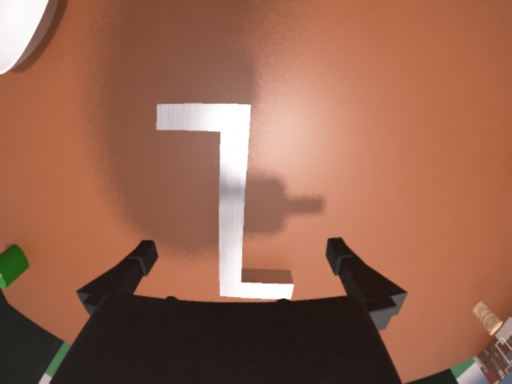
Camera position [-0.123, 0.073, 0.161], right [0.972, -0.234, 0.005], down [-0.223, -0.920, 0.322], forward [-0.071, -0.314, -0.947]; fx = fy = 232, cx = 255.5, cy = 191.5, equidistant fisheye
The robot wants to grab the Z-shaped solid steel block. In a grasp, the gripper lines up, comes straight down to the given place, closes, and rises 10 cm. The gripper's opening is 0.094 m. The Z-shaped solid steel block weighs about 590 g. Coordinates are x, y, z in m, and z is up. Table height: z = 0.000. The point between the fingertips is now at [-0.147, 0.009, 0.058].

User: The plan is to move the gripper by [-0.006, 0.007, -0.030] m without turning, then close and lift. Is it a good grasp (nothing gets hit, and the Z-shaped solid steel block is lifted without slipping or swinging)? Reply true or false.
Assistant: false

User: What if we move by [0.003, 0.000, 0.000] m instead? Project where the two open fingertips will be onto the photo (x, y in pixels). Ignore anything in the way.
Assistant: [161, 248] and [331, 246]

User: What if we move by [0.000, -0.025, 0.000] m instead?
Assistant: [173, 283] and [329, 280]

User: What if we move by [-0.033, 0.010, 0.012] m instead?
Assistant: [97, 251] and [263, 258]

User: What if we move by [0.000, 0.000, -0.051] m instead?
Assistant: [181, 212] and [307, 210]

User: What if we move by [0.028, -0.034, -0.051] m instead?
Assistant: [228, 244] and [345, 239]

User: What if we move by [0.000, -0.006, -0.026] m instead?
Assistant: [174, 236] and [316, 233]
